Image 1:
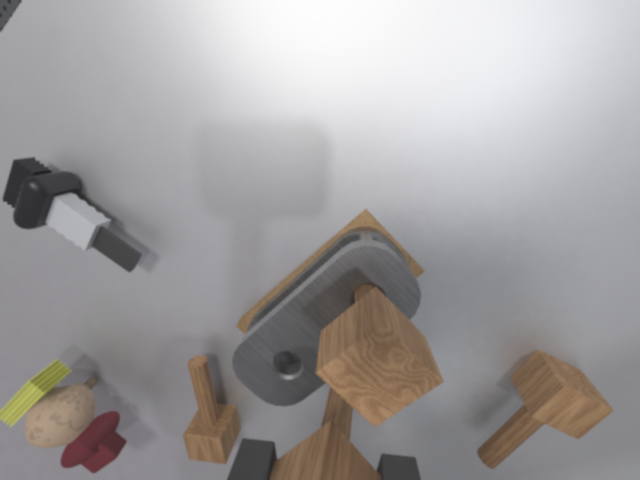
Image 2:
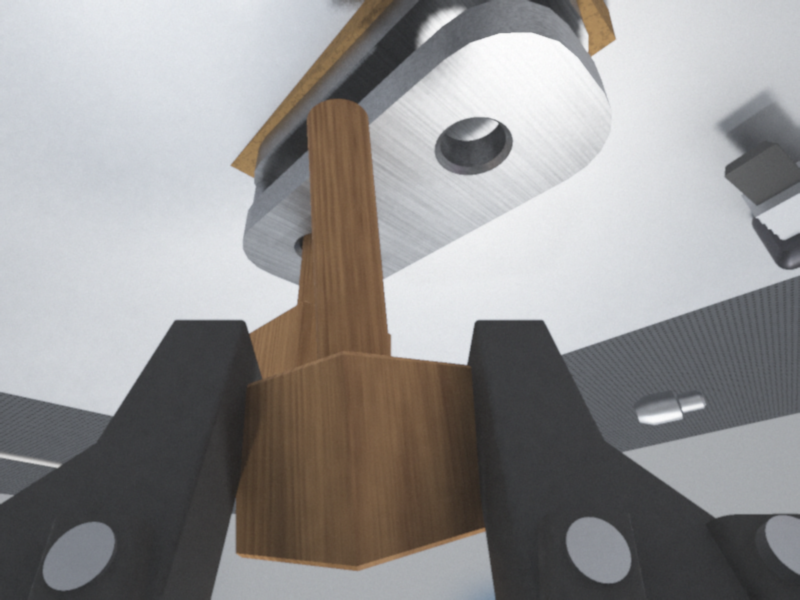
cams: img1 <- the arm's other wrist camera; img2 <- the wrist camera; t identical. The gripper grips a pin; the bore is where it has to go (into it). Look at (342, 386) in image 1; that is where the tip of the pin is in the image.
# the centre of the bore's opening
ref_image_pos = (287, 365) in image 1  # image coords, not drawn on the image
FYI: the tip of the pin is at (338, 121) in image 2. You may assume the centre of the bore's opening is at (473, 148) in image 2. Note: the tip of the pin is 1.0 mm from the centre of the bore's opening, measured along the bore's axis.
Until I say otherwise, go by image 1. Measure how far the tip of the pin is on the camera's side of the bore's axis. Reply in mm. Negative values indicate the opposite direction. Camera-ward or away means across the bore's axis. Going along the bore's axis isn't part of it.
-4.4
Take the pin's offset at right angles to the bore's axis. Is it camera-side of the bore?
No.
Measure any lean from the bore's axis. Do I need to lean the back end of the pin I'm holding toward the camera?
No.
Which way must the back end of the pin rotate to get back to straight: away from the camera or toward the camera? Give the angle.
Away from the camera, 9°
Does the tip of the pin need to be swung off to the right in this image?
No.
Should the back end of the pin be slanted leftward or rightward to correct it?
It should be slanted rightward.
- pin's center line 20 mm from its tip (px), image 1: (336, 422)
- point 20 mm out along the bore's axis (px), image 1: (275, 407)
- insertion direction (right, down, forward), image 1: [0.09, -0.28, 0.95]
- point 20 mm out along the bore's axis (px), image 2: (485, 250)
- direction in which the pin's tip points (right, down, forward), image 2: [-0.10, -0.94, 0.32]
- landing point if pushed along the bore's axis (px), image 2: (338, 116)
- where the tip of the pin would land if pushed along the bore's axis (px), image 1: (342, 384)
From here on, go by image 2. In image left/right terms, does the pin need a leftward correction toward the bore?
No
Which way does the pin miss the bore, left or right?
left
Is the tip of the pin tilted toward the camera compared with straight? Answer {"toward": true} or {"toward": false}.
{"toward": true}
